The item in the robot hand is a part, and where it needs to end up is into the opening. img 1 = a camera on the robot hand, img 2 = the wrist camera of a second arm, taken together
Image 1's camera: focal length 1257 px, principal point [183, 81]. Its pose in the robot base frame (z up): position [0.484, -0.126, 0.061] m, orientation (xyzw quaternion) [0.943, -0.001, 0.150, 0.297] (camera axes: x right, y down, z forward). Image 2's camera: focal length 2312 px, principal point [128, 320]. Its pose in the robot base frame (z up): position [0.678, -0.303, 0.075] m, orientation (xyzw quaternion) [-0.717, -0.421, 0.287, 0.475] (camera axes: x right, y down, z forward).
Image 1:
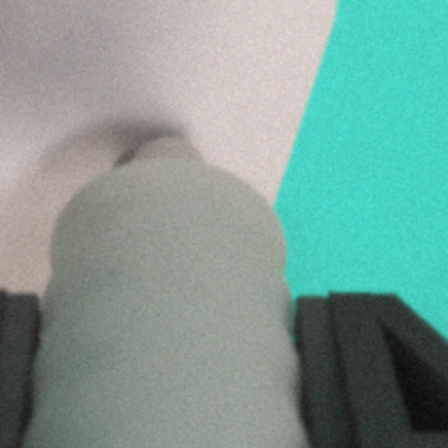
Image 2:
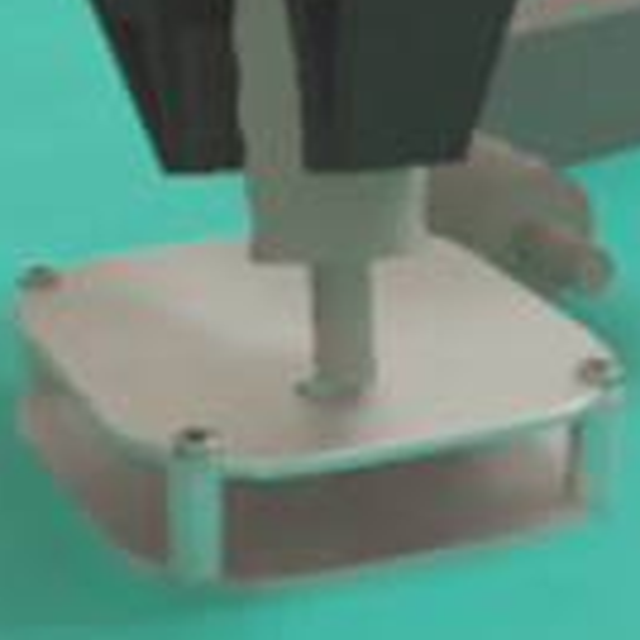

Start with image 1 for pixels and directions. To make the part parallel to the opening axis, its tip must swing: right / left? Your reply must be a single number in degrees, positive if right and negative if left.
-13
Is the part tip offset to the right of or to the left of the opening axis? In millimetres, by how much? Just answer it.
Right, 1.8 mm
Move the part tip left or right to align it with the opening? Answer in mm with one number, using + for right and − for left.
-1.8
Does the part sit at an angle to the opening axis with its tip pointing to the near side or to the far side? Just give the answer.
Far side
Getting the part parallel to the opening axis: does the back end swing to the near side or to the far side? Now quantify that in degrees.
Far side, 11°
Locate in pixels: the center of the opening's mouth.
[147, 173]
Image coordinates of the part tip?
[168, 166]
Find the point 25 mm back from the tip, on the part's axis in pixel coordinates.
[166, 379]
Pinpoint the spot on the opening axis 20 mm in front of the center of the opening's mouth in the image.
[221, 349]
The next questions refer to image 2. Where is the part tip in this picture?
[346, 383]
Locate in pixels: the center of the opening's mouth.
[326, 390]
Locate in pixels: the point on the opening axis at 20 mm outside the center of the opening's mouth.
[331, 192]
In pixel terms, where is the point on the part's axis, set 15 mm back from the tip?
[336, 226]
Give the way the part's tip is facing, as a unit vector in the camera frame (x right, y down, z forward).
[0.07, 0.99, 0.09]
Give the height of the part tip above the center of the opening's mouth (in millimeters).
1.0 mm
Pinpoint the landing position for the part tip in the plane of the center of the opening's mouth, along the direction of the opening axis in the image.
[346, 392]
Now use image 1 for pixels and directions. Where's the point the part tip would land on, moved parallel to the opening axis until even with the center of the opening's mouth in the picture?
[165, 159]
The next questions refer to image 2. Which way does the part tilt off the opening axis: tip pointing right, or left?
Right
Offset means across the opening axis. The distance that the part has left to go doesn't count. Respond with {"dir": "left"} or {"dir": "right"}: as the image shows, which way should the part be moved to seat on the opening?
{"dir": "left"}
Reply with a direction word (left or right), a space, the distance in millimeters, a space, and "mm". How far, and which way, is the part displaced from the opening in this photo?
right 1.9 mm
